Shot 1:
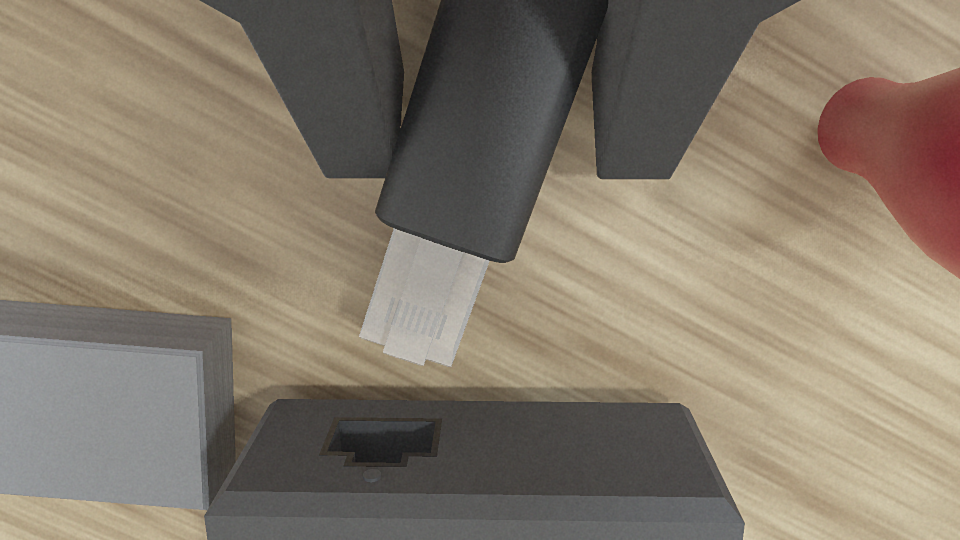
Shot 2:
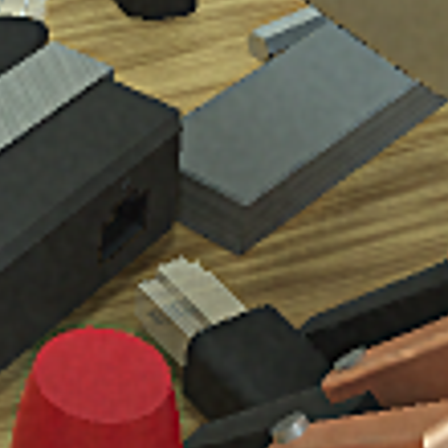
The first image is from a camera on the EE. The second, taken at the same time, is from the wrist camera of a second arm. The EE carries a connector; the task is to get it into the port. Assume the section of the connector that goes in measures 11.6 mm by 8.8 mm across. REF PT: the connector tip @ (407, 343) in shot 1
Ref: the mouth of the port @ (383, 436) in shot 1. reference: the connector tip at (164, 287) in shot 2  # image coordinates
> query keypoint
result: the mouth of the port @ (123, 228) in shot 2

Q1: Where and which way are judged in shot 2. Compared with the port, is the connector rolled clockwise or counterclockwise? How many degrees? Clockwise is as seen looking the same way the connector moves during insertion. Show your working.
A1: Across its leading end, its midline runs from (135, 299) to (194, 276)
Matched to the port, that would run from (135, 299) to (194, 276)
So it's rolled about 0°
Answer: 0 degrees
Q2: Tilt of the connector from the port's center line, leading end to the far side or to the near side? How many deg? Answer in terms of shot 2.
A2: 12 degrees to the far side
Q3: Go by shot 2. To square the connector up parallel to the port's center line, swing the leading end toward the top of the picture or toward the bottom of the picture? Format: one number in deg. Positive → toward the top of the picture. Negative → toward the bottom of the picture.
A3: -15
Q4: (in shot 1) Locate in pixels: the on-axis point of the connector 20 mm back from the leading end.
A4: (459, 192)
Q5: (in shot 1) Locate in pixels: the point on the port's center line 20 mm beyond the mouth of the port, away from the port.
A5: (376, 281)
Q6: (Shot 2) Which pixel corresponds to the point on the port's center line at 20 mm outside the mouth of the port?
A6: (231, 282)
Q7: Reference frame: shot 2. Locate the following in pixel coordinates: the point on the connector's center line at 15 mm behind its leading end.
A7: (225, 347)
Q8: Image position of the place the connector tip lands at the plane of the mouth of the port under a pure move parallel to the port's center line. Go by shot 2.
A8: (111, 260)
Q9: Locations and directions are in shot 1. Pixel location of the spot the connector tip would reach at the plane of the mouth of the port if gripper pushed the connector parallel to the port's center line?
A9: (410, 416)
